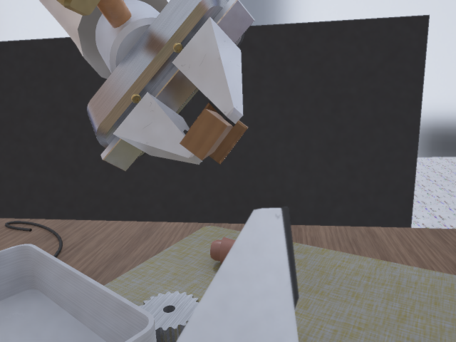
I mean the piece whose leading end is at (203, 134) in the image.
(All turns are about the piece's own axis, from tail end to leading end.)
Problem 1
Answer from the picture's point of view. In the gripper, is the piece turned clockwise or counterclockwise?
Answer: Counterclockwise
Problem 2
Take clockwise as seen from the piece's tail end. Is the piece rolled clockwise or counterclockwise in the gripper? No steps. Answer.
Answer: Clockwise
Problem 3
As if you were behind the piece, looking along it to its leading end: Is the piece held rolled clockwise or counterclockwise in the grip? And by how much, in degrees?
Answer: Clockwise, 5 degrees
